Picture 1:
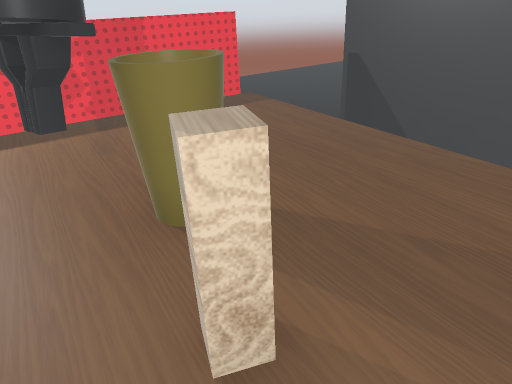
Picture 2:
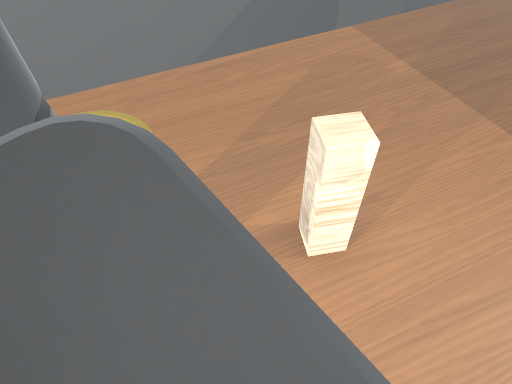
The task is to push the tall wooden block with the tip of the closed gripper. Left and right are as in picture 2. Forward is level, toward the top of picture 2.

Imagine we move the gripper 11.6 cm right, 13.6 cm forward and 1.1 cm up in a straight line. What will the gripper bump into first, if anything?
The tall wooden block
